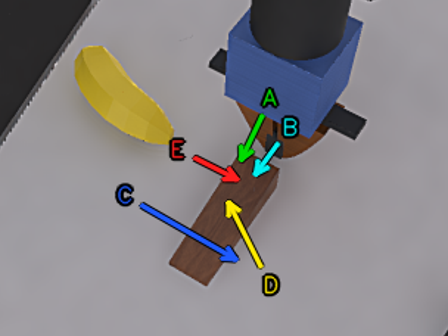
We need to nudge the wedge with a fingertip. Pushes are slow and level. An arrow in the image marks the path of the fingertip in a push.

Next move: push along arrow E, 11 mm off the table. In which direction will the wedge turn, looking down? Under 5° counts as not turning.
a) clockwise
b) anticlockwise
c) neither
a
